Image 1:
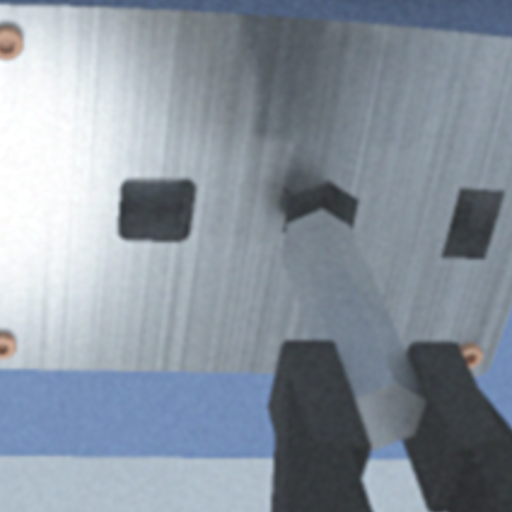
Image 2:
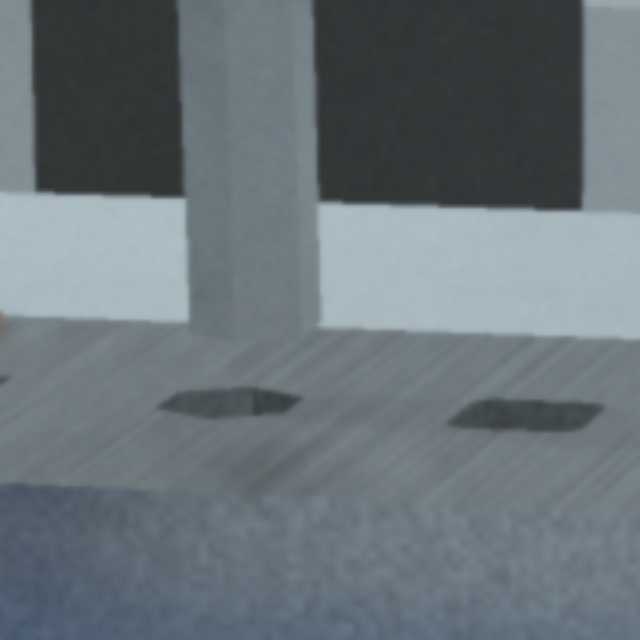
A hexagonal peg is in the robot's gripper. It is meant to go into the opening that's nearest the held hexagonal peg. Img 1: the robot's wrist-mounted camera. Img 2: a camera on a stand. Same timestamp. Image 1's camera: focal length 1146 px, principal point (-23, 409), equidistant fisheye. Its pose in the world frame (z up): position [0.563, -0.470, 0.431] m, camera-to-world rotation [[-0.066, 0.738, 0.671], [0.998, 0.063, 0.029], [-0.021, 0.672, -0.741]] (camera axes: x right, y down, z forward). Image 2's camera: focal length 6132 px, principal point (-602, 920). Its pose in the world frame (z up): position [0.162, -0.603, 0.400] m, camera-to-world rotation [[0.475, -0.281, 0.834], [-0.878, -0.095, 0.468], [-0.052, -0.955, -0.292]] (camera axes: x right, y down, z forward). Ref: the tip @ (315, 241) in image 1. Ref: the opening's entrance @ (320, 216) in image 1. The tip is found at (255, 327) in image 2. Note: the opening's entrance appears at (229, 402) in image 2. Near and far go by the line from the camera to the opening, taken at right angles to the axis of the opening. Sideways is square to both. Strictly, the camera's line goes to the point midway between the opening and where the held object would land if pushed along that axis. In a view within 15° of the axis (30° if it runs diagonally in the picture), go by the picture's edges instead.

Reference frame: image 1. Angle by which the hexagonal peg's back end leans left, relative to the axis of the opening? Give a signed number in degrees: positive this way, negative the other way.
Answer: -1.1
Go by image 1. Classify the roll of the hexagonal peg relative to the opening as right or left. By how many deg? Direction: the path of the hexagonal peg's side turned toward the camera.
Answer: 0.0°
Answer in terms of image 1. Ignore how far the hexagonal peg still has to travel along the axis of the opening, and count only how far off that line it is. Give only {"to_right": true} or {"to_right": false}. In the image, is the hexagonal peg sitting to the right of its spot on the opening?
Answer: {"to_right": false}
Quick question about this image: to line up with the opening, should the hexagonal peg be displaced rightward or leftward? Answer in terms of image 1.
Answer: It should be displaced rightward.
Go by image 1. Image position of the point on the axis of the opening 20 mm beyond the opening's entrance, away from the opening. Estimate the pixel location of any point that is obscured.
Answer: (350, 293)
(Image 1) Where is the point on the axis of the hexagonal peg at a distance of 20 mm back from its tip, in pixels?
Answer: (348, 323)
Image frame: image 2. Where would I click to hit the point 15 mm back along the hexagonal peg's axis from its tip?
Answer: (250, 155)
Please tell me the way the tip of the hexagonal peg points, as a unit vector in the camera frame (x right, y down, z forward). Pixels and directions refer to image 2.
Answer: [0.07, 0.96, 0.28]
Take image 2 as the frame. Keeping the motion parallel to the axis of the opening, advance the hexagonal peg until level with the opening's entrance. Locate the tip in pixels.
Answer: (256, 402)
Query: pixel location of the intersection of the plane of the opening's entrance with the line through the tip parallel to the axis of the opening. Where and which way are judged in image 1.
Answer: (306, 217)
